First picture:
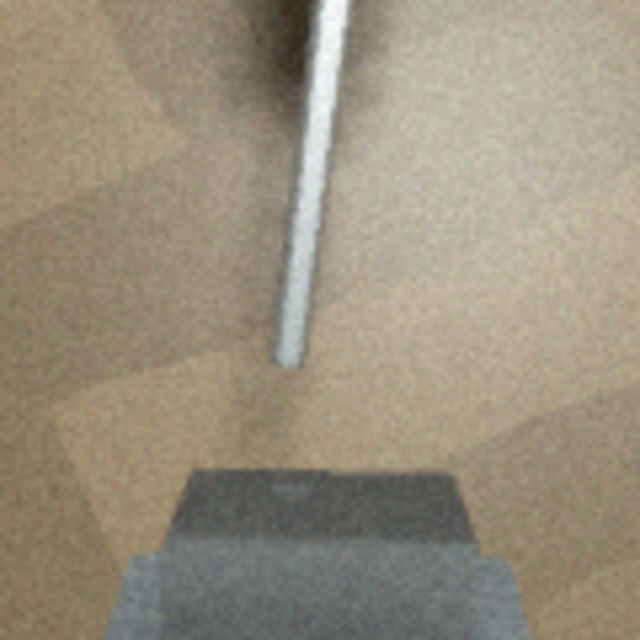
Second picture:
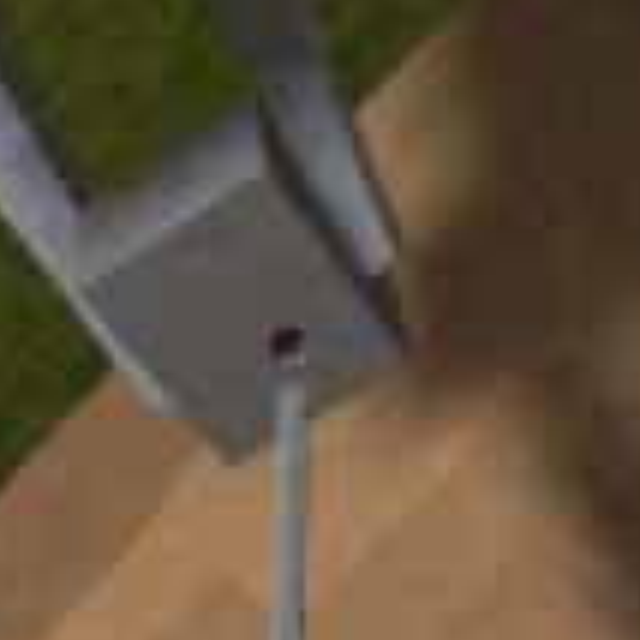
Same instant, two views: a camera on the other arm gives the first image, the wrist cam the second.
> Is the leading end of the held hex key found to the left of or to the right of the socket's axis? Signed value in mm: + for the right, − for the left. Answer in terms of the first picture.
-0.7

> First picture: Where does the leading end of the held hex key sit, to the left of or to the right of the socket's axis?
Left

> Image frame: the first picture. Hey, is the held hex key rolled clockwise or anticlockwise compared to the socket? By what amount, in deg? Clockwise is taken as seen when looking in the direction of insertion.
Can't tell exactly from this view: somewhere between 32° clockwise and 17° anticlockwise. A closer look or another angle would help.

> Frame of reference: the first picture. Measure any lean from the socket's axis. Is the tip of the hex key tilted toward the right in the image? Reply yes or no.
no

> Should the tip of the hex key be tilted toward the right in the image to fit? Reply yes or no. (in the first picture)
yes
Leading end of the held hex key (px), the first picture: (286,365)
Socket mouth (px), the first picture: (293,490)
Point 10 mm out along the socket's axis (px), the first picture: (295,372)
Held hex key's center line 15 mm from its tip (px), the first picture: (310,183)
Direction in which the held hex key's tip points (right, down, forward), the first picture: [-0.14, 0.98, 0.14]
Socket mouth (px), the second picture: (289,346)
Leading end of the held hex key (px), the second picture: (294,393)
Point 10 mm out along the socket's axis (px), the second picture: (294,400)
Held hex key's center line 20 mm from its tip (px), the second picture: (289,528)
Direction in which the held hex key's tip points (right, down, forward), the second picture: [0.00, -0.78, 0.63]
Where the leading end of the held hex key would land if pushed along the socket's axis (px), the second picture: (289,336)
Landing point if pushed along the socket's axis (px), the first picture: (284,492)

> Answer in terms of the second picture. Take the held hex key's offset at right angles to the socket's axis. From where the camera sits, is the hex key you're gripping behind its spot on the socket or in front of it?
In front

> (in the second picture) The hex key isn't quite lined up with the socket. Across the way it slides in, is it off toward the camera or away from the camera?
toward
